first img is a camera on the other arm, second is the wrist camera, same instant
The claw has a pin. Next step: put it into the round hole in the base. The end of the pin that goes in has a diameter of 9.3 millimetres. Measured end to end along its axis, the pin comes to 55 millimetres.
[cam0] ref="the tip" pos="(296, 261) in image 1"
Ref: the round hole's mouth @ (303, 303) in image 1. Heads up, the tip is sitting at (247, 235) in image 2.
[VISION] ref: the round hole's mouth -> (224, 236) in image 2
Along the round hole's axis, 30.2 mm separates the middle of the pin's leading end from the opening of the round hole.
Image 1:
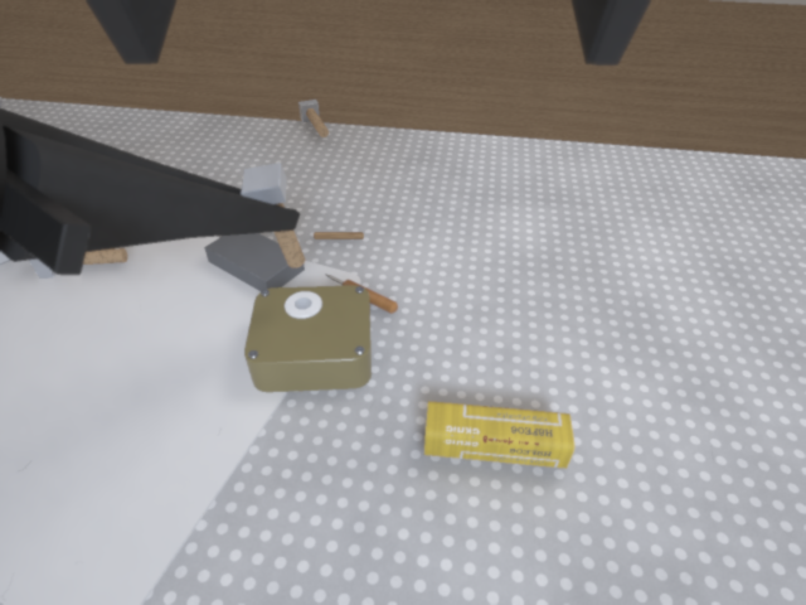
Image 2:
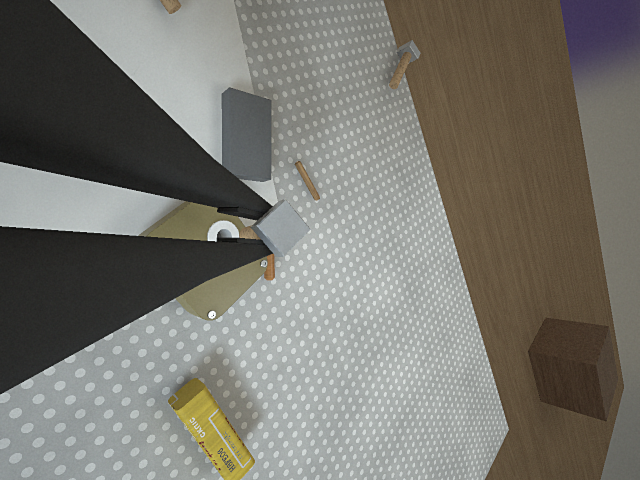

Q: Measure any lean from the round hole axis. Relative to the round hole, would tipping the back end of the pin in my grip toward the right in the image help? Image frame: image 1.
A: Yes
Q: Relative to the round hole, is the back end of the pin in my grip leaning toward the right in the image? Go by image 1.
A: No
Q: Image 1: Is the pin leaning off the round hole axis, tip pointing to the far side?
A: Yes
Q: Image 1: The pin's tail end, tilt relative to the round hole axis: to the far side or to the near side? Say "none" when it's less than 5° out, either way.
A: Near side
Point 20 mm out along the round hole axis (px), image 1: (298, 276)
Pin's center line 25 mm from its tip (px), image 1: (281, 226)
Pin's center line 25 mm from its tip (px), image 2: (262, 232)
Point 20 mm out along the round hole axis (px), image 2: (238, 235)
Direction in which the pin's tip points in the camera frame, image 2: [-0.47, 0.06, 0.88]
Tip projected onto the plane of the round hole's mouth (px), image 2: (224, 236)
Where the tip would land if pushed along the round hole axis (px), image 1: (303, 303)
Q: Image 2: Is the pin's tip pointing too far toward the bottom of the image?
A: Yes
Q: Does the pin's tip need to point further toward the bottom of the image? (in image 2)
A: No
